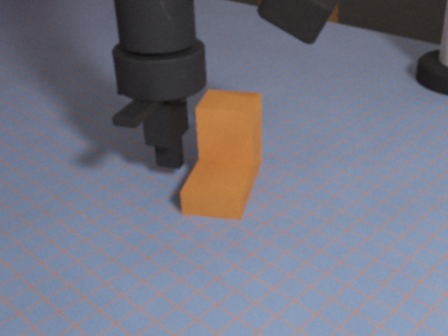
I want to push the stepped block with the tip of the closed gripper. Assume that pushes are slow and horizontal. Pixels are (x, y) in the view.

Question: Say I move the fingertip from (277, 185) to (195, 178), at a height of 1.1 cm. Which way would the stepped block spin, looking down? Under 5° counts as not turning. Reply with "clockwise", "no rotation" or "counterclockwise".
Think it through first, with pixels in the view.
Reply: In the view, it goes mostly left.
The center of mass is at (227, 151). Projected to the push's height, it's at (228, 165).
The push's line passes below the center of mass.
Pushing left, below the center of mass, turns it clockwise.
Answer: clockwise
